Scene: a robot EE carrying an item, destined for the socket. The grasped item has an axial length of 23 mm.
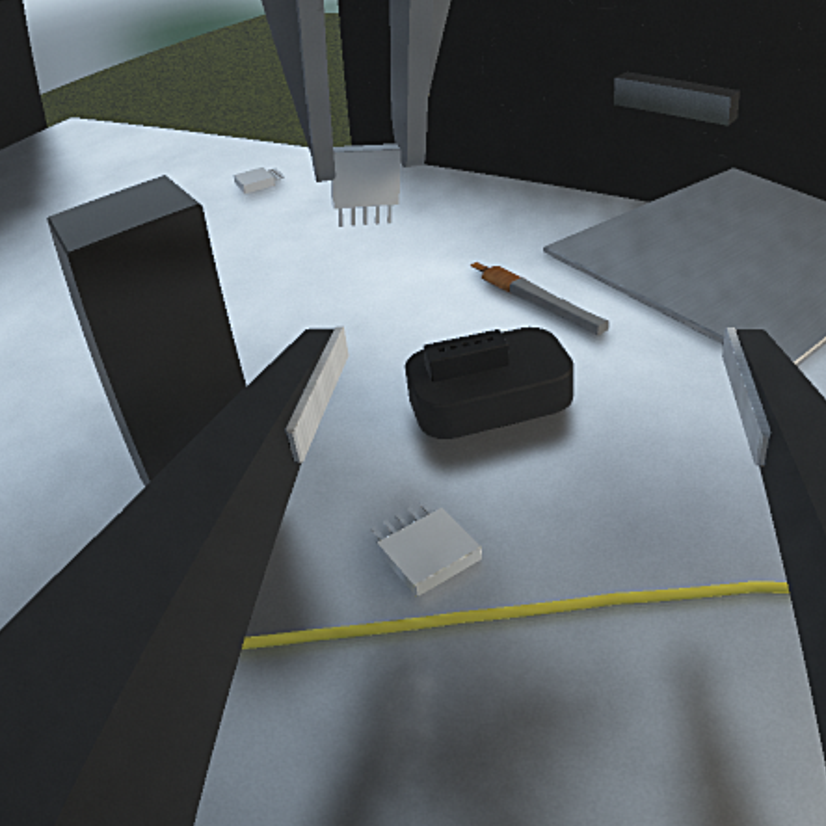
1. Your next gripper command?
Tilt the item's top 6.6° left, pivoting on its tip. Move the item 24.5 mm right and 21.7 mm to the near side. Then push it straight in.
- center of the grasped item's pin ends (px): (365,224)
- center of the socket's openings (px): (465,344)
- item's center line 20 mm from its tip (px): (365,157)
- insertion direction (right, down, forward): [-0.01, 0.86, 0.51]
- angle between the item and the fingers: 20.9°
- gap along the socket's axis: 29.4 mm
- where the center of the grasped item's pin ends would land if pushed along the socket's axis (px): (377,313)
